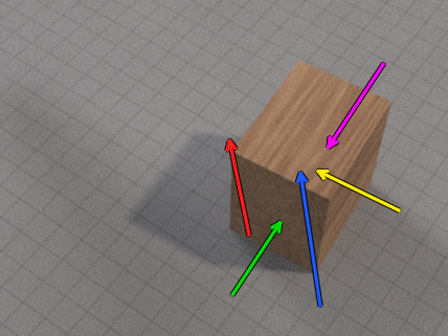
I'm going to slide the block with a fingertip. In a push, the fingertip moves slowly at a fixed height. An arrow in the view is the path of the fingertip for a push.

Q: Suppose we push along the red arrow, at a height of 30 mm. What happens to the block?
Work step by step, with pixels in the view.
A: The push goes from (249, 234) to (229, 140).
In the view, it goes mostly up.
The center of mass is at (307, 167). Projected to the push's height, it's at (309, 155).
The push's line passes left of the center of mass.
Pushing up, left of the center of mass, turns it clockwise.
Answer: It slides, and turns clockwise by about 40° (seen from above).
